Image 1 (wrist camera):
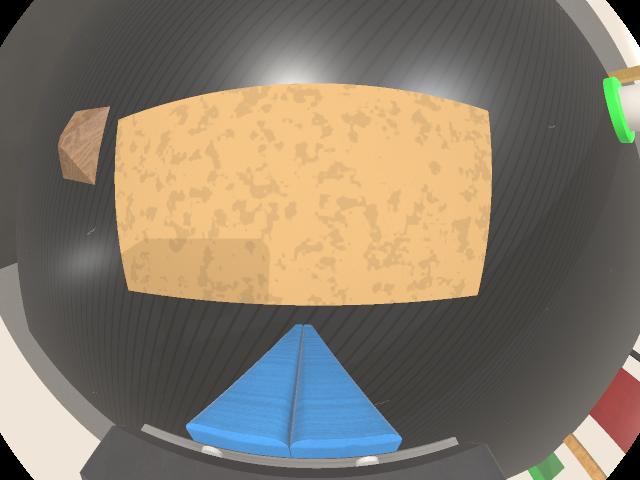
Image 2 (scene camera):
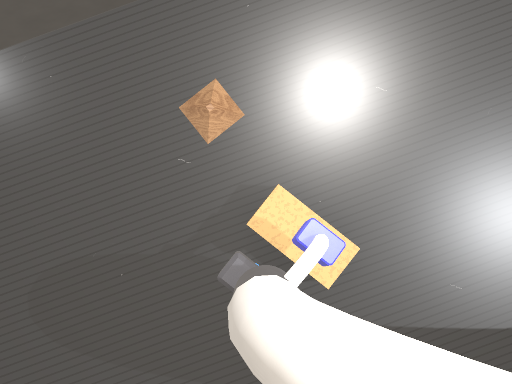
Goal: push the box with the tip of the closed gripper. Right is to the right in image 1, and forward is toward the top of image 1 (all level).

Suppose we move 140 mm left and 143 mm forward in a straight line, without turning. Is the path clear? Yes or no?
No
